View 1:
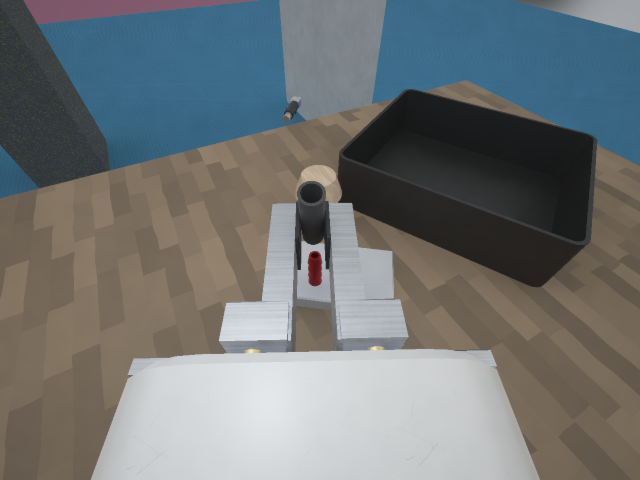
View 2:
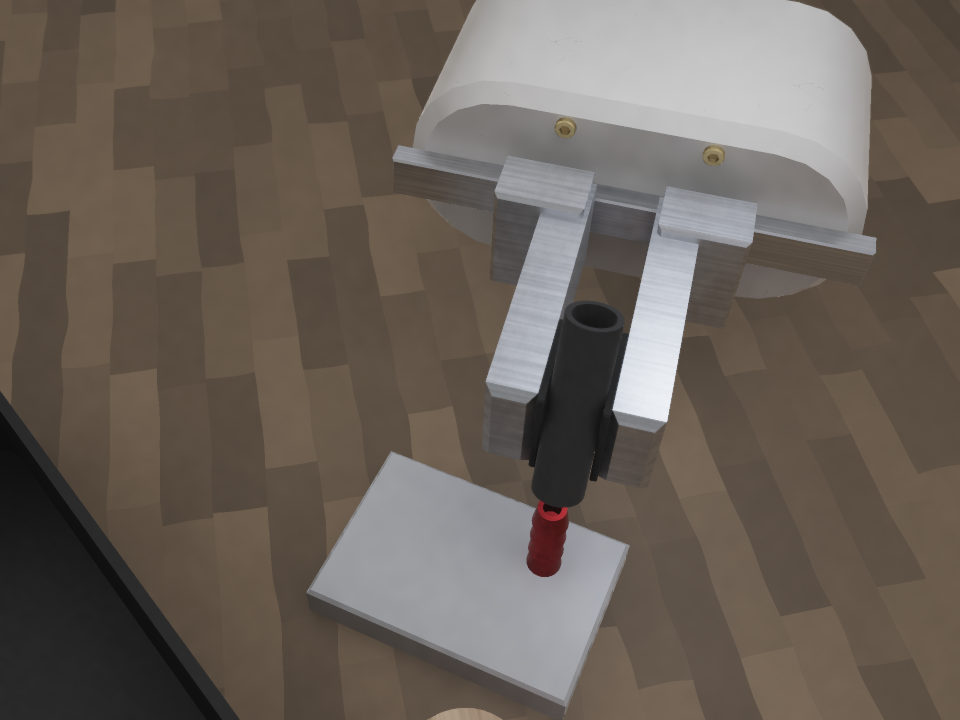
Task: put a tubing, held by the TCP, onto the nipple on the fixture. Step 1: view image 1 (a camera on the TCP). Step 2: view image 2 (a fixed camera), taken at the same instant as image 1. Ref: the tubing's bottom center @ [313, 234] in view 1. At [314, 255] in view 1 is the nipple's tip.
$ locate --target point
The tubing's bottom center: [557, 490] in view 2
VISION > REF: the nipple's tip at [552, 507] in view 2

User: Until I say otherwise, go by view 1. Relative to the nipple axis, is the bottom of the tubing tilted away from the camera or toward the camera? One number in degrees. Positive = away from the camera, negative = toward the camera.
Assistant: 19
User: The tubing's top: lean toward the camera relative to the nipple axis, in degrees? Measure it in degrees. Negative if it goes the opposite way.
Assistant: 19
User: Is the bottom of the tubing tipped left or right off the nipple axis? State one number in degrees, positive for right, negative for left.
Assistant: 1
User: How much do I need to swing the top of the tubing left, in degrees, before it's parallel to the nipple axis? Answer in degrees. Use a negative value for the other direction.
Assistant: -1
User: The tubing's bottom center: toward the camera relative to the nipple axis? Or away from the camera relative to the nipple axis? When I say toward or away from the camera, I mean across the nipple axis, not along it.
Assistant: Away
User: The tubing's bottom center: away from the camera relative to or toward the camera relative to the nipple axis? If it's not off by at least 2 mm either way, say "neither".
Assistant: Away
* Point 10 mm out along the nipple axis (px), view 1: [314, 243]
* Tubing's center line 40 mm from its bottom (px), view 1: [311, 196]
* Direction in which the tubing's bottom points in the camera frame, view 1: [0.00, 0.37, 0.93]
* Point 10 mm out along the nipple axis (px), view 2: [556, 483]
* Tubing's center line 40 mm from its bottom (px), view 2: [592, 327]
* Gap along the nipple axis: 1.31 cm
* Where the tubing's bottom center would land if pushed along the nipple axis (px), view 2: [552, 522]
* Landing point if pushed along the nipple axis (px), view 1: [313, 250]
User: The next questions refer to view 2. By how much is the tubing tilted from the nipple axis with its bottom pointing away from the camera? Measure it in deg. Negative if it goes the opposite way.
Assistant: -19
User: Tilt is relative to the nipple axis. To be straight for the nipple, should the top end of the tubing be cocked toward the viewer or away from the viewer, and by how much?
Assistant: Toward the viewer, 19°
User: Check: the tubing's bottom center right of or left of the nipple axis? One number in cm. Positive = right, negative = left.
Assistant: 0.05
